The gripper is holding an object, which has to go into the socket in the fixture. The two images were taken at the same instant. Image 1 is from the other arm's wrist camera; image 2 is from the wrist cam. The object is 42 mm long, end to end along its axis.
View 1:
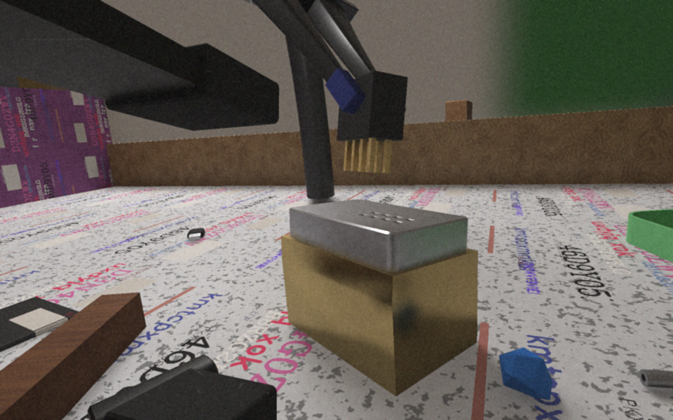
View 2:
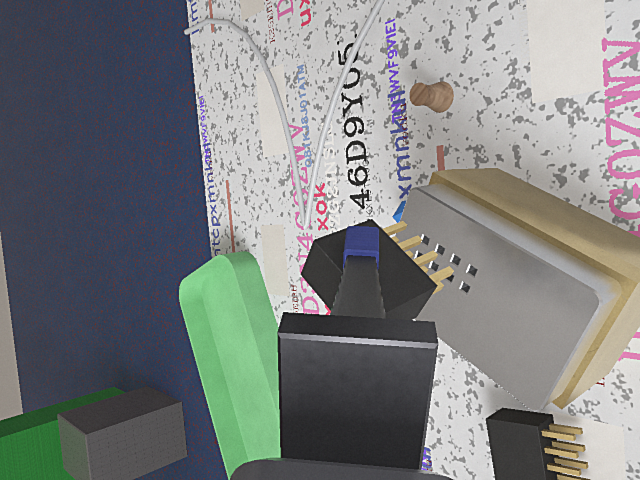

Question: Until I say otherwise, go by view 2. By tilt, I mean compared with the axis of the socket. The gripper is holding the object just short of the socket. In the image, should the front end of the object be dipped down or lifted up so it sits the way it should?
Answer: down
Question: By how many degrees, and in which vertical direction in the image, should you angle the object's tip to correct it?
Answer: 5.2° down
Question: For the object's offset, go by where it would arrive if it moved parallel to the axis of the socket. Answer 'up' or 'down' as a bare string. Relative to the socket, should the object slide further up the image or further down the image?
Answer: down
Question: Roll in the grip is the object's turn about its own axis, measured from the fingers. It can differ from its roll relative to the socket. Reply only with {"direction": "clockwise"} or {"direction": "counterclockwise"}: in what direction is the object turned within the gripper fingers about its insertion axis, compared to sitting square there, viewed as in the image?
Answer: {"direction": "clockwise"}
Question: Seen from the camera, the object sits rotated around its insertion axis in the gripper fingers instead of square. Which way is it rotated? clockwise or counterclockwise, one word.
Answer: clockwise
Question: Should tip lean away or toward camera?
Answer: away
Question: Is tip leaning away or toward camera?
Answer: toward
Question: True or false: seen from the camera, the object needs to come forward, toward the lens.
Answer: False
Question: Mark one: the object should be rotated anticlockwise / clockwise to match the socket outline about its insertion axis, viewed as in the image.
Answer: anticlockwise
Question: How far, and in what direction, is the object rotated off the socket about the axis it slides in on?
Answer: 13.7 degrees clockwise
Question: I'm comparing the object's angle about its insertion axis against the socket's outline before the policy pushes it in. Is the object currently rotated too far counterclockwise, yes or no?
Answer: No.
